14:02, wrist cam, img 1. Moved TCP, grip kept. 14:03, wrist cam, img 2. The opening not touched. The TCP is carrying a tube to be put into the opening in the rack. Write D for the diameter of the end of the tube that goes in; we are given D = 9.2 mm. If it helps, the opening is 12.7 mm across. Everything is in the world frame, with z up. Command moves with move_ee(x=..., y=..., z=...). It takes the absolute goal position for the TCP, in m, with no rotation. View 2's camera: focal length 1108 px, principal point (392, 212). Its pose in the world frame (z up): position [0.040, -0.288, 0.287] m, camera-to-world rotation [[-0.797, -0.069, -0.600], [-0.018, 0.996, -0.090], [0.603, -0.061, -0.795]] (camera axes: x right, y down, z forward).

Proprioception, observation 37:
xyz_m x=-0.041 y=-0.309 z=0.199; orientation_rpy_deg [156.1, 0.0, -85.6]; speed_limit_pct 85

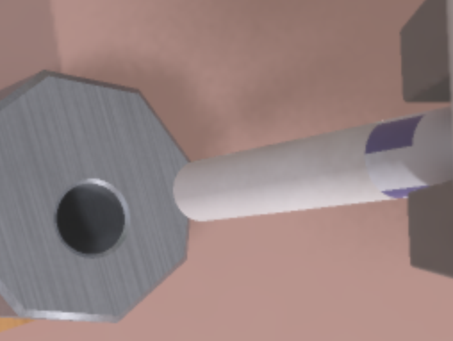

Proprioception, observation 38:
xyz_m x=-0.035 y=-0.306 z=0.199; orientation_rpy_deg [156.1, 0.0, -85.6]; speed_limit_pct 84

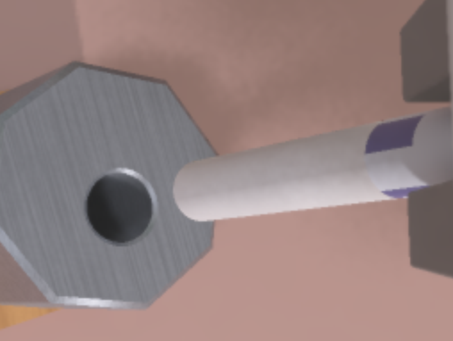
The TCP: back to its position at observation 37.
move_ee(x=-0.041, y=-0.309, z=0.199)
